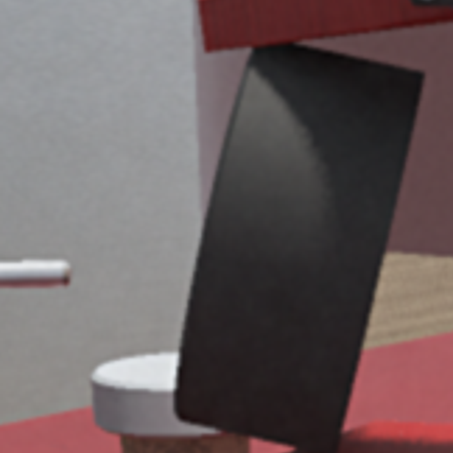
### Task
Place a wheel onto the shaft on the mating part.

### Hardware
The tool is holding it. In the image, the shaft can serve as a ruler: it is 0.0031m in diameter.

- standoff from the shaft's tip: 17.9 mm
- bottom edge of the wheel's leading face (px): (175,419)
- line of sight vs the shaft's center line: 79°
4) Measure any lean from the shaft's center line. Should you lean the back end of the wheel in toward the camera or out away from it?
toward
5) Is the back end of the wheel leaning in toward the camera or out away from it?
away
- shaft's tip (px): (70,274)
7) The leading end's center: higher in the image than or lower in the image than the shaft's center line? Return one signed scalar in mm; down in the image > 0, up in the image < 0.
-4.8
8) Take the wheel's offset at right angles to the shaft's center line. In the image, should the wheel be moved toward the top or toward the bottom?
Bottom
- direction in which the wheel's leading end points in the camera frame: [-0.97, -0.23, 0.03]
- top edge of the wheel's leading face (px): (259,35)
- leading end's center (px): (216,230)
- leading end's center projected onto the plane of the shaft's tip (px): (68,234)
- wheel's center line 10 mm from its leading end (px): (298,249)
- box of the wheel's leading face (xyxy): [171, 35, 260, 419]
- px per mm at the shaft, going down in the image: 8.4
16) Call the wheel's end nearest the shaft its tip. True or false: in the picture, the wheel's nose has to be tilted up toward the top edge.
False
